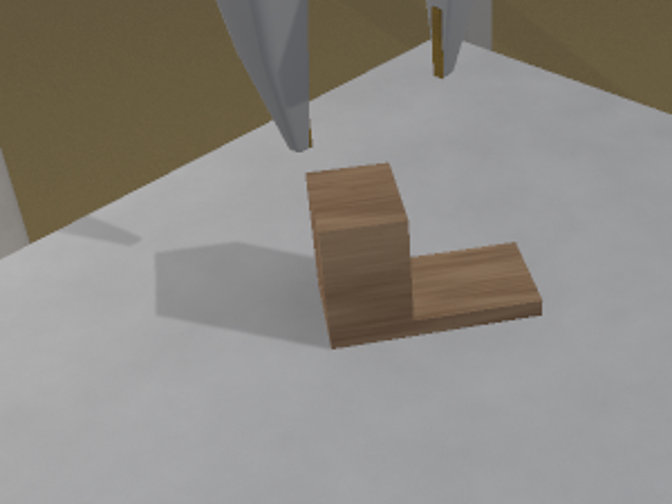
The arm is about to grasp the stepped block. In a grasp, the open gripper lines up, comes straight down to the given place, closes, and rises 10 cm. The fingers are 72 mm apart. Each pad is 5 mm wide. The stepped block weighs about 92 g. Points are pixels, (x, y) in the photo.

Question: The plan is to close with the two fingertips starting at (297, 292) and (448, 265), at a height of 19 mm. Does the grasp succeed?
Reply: Yes.
